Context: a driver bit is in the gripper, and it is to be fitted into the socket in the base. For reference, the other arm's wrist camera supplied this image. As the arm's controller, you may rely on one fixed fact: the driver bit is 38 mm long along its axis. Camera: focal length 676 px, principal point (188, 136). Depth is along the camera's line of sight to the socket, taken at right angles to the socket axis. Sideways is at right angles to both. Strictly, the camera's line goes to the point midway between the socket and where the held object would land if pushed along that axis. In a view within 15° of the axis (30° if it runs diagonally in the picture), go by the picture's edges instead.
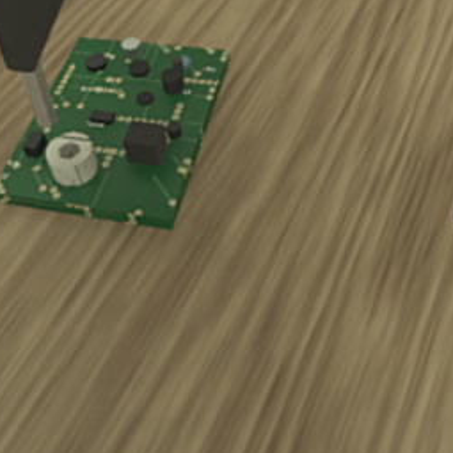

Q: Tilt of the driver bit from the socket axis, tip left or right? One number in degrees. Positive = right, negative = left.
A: -3
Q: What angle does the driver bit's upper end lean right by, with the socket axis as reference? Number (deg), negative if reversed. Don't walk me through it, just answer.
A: 3
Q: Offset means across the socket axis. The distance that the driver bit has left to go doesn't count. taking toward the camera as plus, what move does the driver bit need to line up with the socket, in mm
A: +2 mm
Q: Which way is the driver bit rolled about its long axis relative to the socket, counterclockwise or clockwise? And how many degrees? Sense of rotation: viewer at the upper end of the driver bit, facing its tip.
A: Can't tell exactly from this view: probably between 4 deg counterclockwise and 33 deg counterclockwise. I'd look again from closer, or from another side.
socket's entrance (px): (68, 149)
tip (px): (47, 122)
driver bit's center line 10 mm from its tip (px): (38, 93)
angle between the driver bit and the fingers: 18 deg
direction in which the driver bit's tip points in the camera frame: [0.11, 0.75, 0.65]
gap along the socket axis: 11 mm
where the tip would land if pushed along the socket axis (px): (57, 147)
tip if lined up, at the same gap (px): (59, 124)
